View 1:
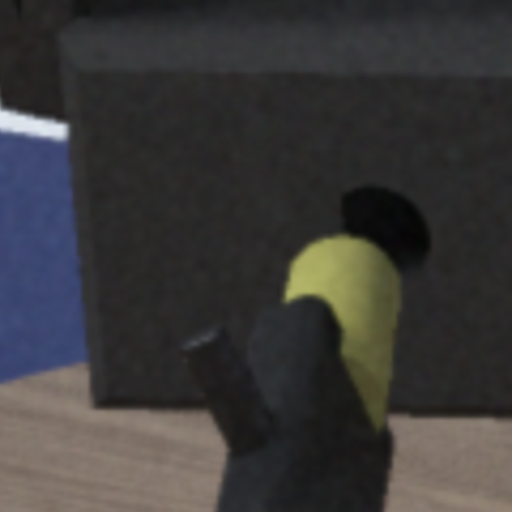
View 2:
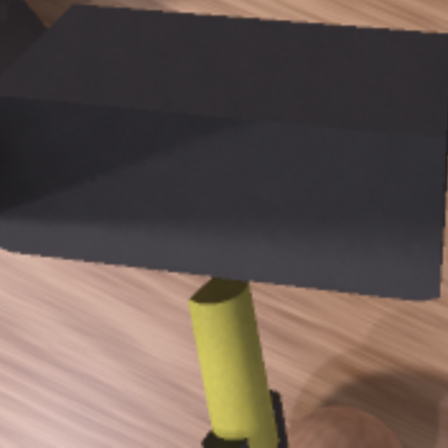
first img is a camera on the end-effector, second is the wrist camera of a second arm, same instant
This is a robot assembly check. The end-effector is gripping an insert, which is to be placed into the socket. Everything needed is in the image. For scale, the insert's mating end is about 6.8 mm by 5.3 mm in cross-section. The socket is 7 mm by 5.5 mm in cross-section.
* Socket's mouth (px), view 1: [375, 238]
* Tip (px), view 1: [342, 288]
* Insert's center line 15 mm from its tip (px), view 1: [324, 388]
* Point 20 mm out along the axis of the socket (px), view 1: [286, 373]
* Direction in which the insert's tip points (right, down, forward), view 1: [-0.13, -0.24, 0.96]
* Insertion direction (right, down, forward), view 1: [0.06, -0.27, 0.96]
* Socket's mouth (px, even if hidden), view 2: [217, 217]
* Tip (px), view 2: [217, 287]
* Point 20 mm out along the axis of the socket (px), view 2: [216, 391]
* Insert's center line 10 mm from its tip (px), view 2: [234, 376]
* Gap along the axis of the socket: 8.0 mm
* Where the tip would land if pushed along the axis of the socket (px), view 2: [217, 217]
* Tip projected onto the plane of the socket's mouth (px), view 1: [375, 238]
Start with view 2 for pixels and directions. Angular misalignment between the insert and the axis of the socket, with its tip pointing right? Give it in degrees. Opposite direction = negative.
-10
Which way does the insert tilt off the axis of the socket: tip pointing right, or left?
Left
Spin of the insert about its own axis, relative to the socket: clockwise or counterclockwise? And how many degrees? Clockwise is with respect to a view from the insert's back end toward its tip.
21° counterclockwise
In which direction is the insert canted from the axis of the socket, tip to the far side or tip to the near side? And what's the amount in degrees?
4° to the far side
